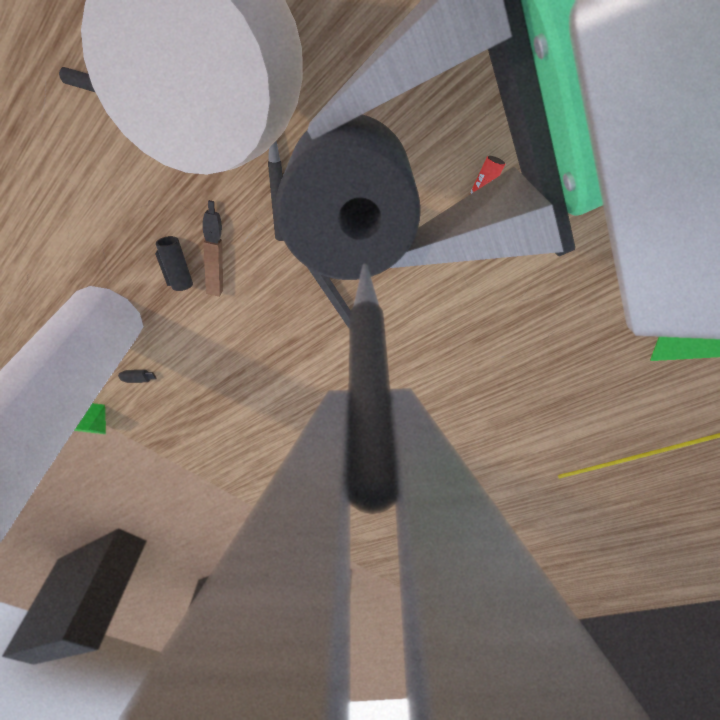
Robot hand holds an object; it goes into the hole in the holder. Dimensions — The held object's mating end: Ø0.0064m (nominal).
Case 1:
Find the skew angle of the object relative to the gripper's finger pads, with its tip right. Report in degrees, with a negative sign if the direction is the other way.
0

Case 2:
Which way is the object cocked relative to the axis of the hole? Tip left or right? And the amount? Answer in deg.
0°

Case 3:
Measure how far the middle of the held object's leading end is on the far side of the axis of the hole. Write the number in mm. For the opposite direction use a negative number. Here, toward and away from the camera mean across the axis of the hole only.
2.8

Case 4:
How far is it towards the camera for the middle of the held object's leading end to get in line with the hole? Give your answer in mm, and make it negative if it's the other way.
2.8

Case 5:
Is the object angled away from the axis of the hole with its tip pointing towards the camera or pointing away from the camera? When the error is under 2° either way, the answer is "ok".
ok

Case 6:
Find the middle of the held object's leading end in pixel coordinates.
(364, 266)

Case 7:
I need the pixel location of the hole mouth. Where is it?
(359, 219)

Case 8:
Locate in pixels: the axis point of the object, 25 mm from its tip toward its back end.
(366, 321)

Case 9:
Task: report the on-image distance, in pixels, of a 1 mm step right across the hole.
3.3

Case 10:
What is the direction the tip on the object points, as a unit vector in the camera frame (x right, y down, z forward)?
[-0.01, -0.64, 0.77]

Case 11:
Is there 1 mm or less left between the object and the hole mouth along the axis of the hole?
no

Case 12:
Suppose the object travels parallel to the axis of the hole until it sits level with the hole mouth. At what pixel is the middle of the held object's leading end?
(364, 228)

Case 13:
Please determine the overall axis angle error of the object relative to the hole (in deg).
0
